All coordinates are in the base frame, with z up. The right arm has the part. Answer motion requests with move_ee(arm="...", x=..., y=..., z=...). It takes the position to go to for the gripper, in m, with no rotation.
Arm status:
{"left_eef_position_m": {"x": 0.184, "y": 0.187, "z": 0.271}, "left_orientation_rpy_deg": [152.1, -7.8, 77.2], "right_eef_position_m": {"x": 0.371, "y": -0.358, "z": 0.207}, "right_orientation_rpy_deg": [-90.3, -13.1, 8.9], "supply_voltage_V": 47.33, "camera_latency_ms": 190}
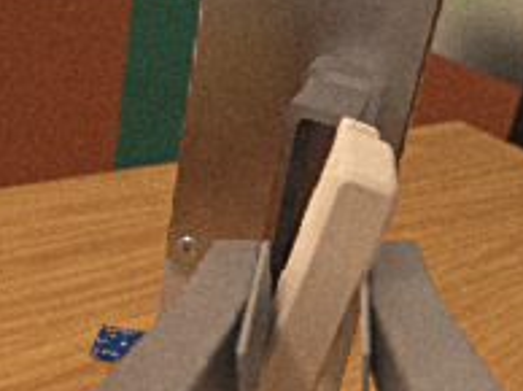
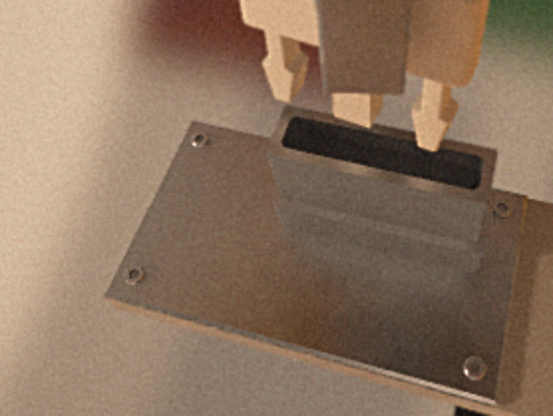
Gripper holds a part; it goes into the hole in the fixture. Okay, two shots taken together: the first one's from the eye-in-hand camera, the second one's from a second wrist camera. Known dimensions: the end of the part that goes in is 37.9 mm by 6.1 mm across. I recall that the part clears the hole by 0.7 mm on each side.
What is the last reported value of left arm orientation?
[152.1, -7.8, 77.2]

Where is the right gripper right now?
{"x": 0.371, "y": -0.358, "z": 0.207}
